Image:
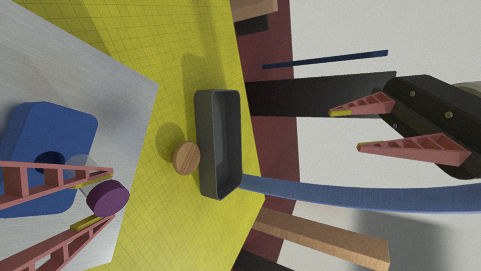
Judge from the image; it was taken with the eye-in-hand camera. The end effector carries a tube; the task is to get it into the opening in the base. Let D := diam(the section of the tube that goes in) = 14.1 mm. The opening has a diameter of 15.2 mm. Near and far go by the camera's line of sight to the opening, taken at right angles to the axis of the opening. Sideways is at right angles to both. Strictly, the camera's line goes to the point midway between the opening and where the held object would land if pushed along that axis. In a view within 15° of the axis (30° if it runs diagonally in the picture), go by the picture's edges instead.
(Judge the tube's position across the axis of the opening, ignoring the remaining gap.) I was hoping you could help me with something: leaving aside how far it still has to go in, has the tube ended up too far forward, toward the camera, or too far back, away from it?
back

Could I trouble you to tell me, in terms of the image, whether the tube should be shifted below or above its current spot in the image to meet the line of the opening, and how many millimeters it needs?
Below, 4 mm

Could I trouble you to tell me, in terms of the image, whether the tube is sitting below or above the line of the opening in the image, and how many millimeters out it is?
Above, 4 mm

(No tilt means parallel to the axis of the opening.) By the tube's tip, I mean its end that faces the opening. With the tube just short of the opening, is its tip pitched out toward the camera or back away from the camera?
Out toward the camera

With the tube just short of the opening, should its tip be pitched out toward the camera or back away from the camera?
Back away from the camera

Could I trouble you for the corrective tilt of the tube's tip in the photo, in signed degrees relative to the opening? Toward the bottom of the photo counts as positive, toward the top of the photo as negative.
+17°

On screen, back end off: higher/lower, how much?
Lower, 17°
